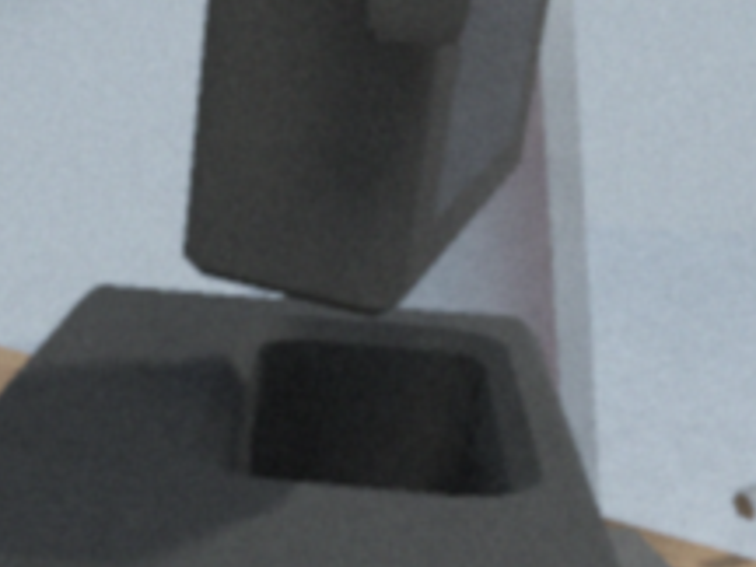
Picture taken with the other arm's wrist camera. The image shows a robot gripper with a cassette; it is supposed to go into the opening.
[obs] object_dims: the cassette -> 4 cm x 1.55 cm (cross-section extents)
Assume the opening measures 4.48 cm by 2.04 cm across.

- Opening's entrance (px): (369, 389)
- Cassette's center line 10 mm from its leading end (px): (385, 88)
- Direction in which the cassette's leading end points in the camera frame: [-0.09, 0.91, 0.40]
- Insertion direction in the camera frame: [-0.06, 0.97, 0.23]
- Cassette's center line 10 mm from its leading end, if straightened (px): (378, 83)
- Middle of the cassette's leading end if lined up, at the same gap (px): (384, 213)
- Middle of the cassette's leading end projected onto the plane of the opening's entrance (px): (352, 394)

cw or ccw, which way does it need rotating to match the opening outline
ccw

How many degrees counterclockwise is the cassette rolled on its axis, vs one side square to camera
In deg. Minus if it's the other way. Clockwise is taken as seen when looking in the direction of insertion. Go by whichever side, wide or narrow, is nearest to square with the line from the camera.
-15

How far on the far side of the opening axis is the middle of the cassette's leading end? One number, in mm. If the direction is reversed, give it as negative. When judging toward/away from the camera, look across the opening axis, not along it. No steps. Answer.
-1.7

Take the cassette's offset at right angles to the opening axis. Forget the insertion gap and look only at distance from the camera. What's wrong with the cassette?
Too close to the camera.

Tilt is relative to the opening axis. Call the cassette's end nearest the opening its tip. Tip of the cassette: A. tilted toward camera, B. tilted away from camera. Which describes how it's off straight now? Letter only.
B

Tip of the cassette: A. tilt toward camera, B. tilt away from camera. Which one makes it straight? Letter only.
A

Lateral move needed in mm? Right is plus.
1.3 mm

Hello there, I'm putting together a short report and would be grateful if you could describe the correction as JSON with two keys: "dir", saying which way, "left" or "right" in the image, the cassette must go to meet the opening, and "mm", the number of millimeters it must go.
{"dir": "right", "mm": 1.3}

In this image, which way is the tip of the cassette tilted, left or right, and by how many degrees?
Left, 3 degrees

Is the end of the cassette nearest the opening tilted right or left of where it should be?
left
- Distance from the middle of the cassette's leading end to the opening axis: 2.1 mm
